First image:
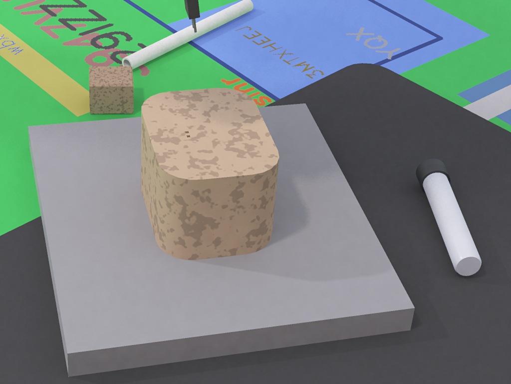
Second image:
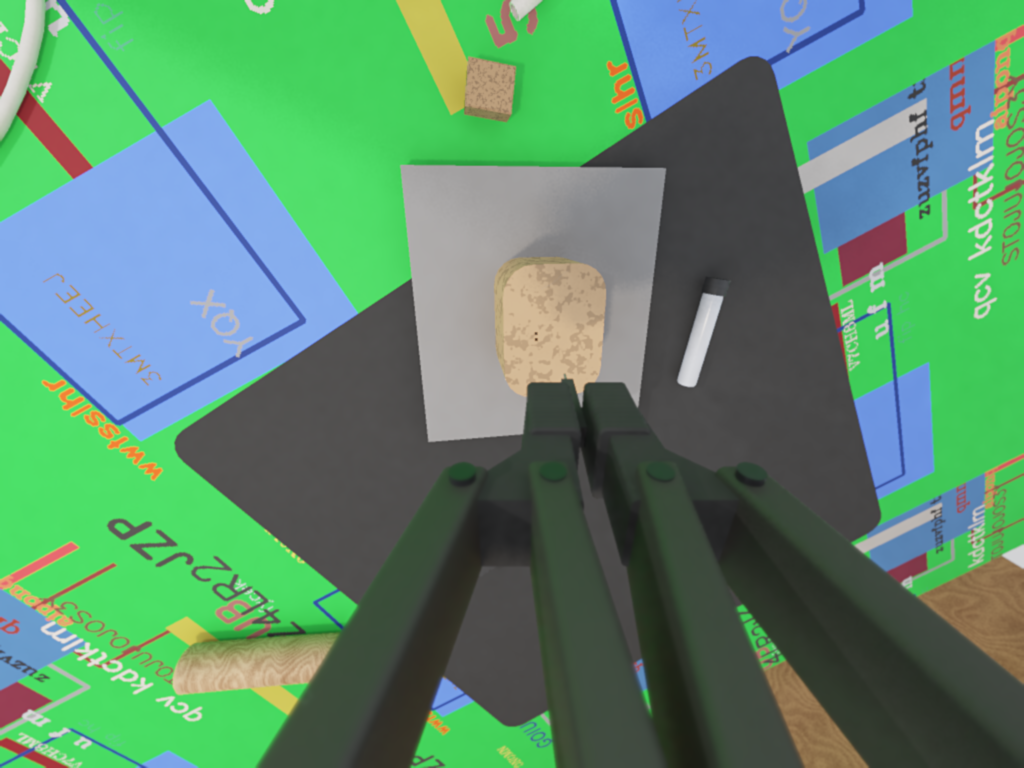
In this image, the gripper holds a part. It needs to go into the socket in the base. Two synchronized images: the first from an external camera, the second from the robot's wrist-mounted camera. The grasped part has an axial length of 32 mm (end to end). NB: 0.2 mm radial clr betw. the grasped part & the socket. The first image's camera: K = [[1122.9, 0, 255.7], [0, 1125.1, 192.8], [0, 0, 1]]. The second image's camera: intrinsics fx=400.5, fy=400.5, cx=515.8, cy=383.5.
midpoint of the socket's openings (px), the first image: [187, 134]
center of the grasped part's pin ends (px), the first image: [194, 29]
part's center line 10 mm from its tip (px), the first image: [191, 3]
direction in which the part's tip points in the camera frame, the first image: [0.06, 0.72, 0.70]
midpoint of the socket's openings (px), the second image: [536, 336]
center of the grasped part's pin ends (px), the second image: [564, 378]
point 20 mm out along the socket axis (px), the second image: [547, 350]
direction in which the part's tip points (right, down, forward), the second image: [0.00, -0.46, 0.89]
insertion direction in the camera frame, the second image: [-0.15, -0.37, 0.92]
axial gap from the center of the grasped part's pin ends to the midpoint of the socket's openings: 41.6 mm
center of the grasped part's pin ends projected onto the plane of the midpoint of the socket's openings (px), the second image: [537, 341]
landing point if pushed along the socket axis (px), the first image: [190, 137]
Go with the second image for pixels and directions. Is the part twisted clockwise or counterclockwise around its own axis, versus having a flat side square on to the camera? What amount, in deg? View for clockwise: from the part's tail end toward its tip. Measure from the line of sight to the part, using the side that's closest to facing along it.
Unclear from this view: somewhere between 19.0 deg clockwise and 11.0 deg counterclockwise. I'd look again from closer, or from another side.
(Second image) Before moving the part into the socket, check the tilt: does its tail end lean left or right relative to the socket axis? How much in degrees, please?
Can't tell exactly from this view: probably between 20.0 deg left and 9.0 deg right. A closer look or another angle would help.
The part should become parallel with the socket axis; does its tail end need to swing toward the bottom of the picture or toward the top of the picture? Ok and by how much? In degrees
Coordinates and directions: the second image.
Can't tell exactly from this view: probably between 22.0 deg up and 8.0 deg down. A closer look or another angle would help.
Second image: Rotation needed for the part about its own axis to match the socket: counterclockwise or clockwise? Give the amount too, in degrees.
Can't tell exactly from this view: probably between 26.0 deg clockwise and 4.0 deg counterclockwise. A closer look or another angle would help.
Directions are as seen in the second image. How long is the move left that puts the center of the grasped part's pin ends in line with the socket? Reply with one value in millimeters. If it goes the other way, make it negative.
+0.4
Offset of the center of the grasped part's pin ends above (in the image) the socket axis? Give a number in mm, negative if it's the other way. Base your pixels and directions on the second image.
-2.2
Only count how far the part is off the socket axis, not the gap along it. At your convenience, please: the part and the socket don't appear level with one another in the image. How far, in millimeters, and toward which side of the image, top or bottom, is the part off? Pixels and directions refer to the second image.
Toward the bottom, 2.2 mm
